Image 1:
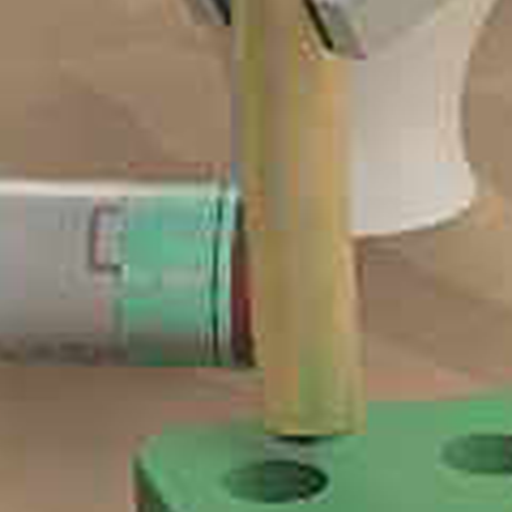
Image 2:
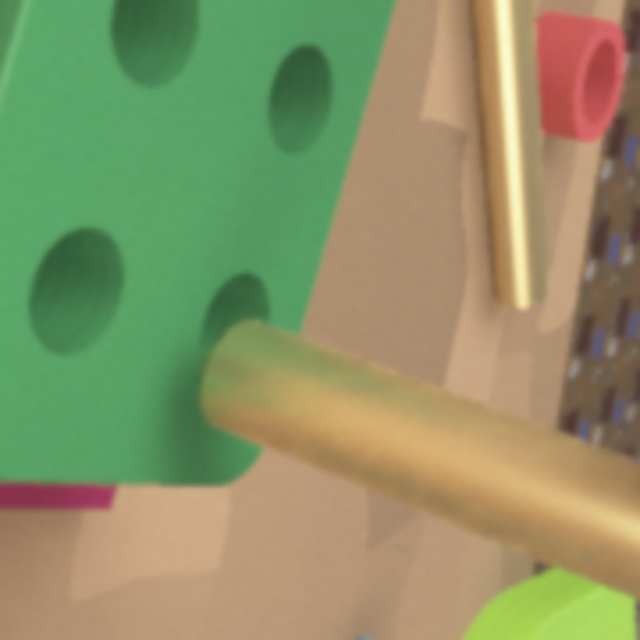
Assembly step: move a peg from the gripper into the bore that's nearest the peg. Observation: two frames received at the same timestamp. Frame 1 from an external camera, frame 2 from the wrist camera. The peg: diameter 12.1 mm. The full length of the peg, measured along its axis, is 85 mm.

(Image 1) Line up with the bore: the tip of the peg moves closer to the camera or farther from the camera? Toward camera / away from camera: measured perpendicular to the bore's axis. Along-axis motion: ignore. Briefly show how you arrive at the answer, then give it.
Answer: Image 1: tip at [310, 432], bore at [275, 480]
Image 2: tip at [222, 367], bore at [235, 326]
Let g be the gap along the axis, d the offset away from image 1's camera, and s the offset to the right in image 1
s ≈ 4.1 mm
In image 1 it looks 5.6 mm out along the axis: 0.91 g + 0.41 d = 5.6
In image 2 it looks 4.6 mm across the axis (down is positive): 0.97 d - 0.24 s = 4.6
Solving: g = 3.6 mm, d = 5.8 mm
So: closer
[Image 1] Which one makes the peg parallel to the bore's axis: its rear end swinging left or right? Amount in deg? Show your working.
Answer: Tip at [310, 432]
30 mm back along its center line: [296, 188]
If it were straight, that would be at [310, 191]
The difference has a component of 13.8 px left
At about 8.82 px/mm, that's 13.8 / 8.82 = 1.6 mm
Its rear end leans asin(1.6 / 30) = 3° that way, so its tip points right
So: right, 3°
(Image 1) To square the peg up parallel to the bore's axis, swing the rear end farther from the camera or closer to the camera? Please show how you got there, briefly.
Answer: If it were straight, the peg would be seen about 66° from end-on
It's seen about 69° from end-on
Its rear end leans 69 - 66 = 3° farther from the camera, so its tip points closer to the camera
So: closer
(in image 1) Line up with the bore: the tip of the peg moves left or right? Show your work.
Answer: Tip at [310, 432], bore at [275, 480]
Gap along the axis ≈ 3.6 mm
Pushed straight in, it lands at [310, 460]
Its miss has a component of 35.7 px right
Scale that way ≈ 8.63 px/mm
Offset = 35.7 / 8.63 = 4.1 mm
So: left
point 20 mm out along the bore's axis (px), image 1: [274, 321]
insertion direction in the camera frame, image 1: [0.05, 0.91, 0.41]
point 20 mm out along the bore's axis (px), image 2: [388, 373]
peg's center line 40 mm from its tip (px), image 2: [560, 499]
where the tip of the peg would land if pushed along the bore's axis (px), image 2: [195, 359]
